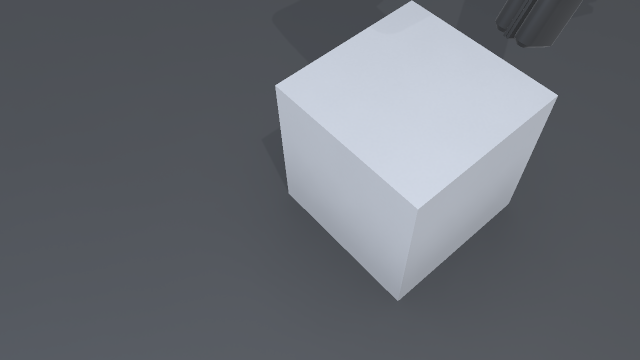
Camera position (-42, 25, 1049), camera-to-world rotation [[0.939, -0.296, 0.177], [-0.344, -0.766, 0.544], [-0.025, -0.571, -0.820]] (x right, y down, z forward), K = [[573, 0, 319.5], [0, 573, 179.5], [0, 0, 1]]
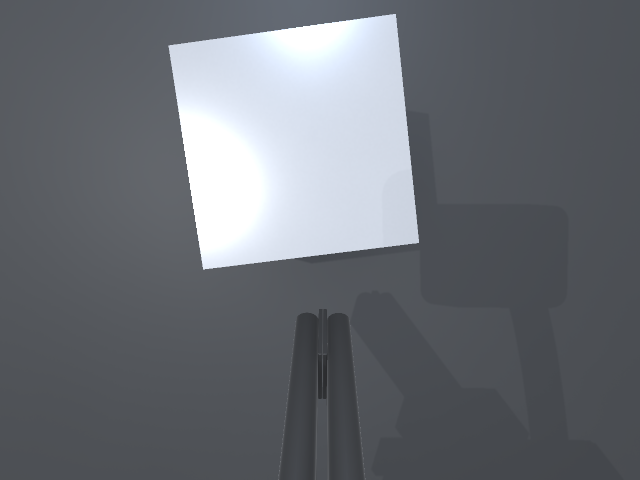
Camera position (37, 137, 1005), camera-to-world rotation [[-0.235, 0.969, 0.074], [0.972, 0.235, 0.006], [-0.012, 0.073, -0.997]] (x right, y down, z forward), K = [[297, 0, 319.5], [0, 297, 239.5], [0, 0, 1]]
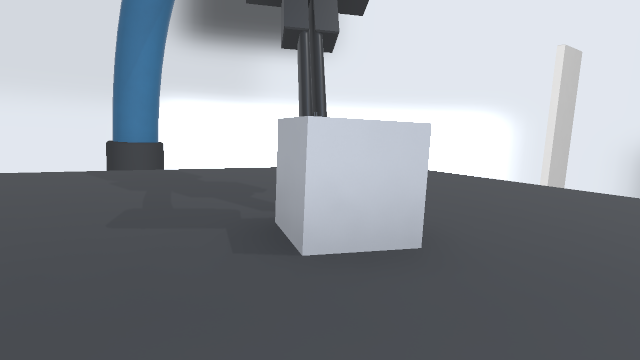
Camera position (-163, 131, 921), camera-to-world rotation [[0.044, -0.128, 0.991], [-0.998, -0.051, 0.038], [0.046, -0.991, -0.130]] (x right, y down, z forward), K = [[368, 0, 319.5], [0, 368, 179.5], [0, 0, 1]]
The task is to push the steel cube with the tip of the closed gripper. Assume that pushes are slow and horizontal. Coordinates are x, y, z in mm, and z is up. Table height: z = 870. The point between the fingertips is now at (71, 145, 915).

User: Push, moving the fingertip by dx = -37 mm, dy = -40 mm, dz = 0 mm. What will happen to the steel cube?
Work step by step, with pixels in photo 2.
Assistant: The push goes from (322, 331) to (222, 184).
In photo 2, it goes mostly up.
The center of mass is at (303, 165). Projected to the push's height, it's at (299, 156).
The push's line passes left of the center of mass.
Pushing up, left of the center of mass, turns it clockwise.
Answer: It slides, and turns clockwise by about 40° (seen from above).

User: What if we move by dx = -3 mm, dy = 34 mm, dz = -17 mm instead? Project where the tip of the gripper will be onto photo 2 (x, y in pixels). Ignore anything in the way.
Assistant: (415, 327)
